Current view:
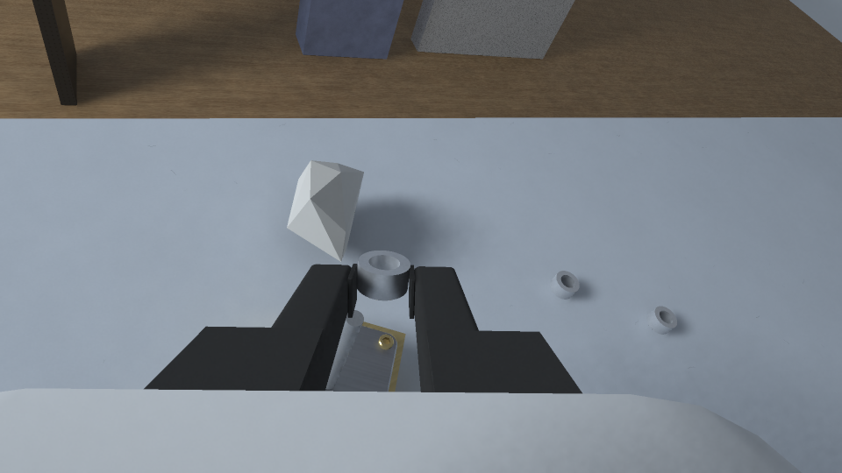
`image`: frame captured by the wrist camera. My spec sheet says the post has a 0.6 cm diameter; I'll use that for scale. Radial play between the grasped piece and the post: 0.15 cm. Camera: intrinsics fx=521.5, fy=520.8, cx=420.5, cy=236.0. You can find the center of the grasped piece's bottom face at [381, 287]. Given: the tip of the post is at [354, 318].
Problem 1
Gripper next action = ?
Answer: Swing the grasped piece's upper end 15.6 deg right and 23.0 deg toward the camera, pivoting on its lower end. Move the grasped piece 3.9 mm left. Then guide it straight on.
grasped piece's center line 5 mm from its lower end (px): [383, 272]
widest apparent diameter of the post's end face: 19 px
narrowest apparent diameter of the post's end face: 16 px
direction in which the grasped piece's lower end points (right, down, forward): [-0.12, 0.90, 0.42]
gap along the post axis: 21.9 mm
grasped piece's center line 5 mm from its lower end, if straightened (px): [386, 278]
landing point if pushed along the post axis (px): [365, 322]
